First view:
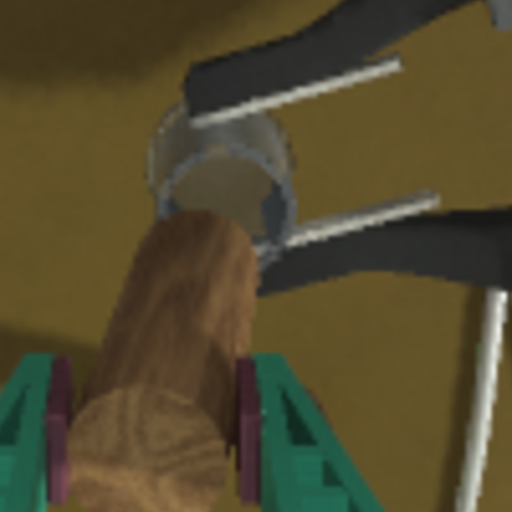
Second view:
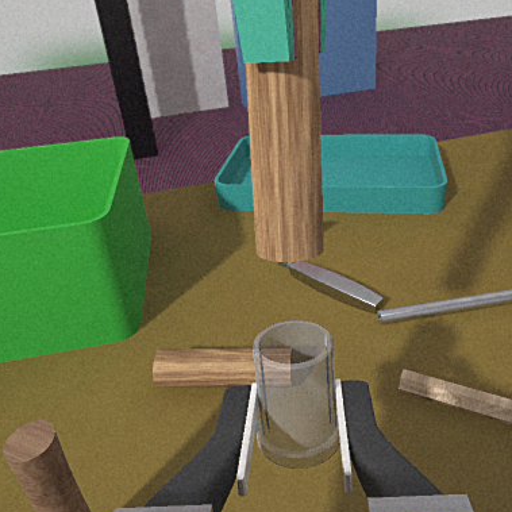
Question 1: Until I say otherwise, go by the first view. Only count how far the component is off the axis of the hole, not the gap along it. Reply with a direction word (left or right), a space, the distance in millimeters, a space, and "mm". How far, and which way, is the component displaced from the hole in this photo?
left 4.9 mm

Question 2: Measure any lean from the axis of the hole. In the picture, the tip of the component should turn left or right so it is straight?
left

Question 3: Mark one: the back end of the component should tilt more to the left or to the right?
right
